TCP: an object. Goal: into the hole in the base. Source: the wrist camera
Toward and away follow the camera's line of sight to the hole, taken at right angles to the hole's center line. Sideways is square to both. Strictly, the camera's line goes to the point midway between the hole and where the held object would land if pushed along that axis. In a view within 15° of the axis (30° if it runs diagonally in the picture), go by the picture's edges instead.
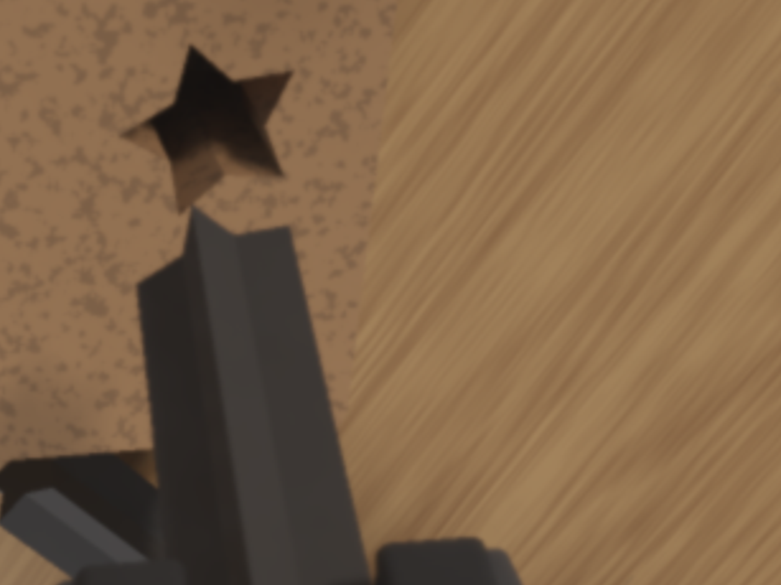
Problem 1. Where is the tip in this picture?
x=220, y=276
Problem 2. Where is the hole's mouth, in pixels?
x=213, y=129
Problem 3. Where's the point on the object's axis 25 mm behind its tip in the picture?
x=241, y=397
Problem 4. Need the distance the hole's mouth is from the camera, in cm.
26.3 cm
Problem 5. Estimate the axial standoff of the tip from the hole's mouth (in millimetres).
18.3
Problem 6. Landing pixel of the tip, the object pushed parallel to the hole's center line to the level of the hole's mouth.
x=182, y=197
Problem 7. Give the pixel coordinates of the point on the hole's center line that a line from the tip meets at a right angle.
x=254, y=206
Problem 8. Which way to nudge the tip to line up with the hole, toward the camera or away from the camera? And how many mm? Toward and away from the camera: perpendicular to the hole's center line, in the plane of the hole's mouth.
5.4 mm toward
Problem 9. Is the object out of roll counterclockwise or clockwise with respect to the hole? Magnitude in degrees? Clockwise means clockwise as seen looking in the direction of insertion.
5° counterclockwise
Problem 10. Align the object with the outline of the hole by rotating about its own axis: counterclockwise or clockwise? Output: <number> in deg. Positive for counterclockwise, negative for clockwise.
-5
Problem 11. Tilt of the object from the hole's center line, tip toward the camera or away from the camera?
Away
